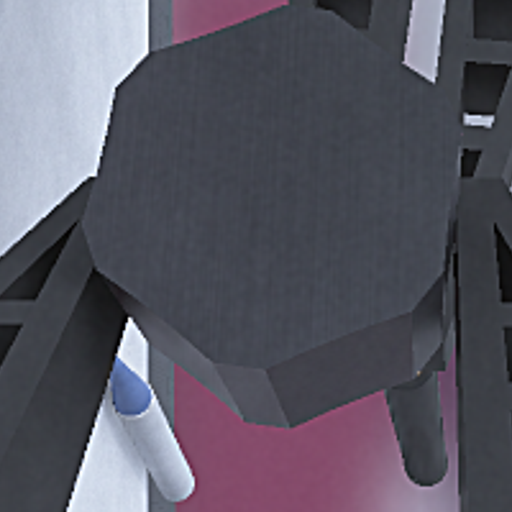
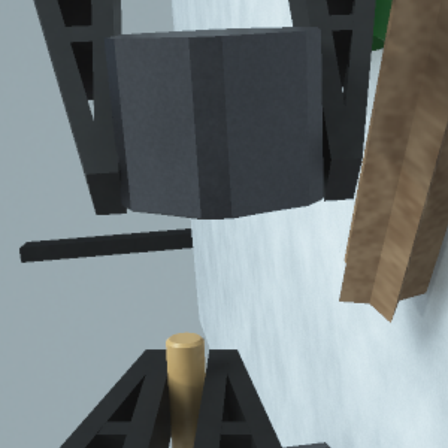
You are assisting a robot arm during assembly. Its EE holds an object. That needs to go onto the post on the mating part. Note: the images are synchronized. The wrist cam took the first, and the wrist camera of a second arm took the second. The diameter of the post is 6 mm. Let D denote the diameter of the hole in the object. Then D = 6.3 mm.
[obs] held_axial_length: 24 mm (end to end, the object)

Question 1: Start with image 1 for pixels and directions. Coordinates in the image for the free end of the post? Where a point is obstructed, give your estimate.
(385, 251)

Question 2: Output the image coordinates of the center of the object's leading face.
(298, 263)

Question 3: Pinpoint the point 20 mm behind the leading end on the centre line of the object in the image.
(279, 193)

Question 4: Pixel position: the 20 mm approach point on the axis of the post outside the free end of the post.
(373, 193)

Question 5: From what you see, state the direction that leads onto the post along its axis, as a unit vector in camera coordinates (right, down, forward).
[0.02, 0.39, 0.92]

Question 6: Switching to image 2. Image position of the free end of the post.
(184, 338)

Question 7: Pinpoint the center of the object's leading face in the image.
(225, 194)

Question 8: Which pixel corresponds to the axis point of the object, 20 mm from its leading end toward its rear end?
(217, 60)

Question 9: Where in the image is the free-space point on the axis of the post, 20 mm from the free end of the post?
(178, 210)

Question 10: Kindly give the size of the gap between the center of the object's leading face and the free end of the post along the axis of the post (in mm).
21 mm

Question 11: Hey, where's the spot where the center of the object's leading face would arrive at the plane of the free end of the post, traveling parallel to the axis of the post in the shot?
(228, 319)

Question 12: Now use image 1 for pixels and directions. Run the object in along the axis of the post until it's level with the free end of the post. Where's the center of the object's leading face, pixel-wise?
(319, 316)

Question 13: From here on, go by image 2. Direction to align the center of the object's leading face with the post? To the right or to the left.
Left

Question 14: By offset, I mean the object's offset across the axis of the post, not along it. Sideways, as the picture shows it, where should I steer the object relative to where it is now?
Further left

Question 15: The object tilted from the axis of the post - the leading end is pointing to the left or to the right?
Right

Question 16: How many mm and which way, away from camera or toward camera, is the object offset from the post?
8 mm away from the camera.

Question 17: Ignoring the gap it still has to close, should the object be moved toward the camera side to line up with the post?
Yes

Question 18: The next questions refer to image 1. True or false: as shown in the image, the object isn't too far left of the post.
False

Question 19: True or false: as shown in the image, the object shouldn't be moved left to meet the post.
True

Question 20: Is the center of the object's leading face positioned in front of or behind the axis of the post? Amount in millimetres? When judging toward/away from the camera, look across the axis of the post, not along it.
In front, 5 mm
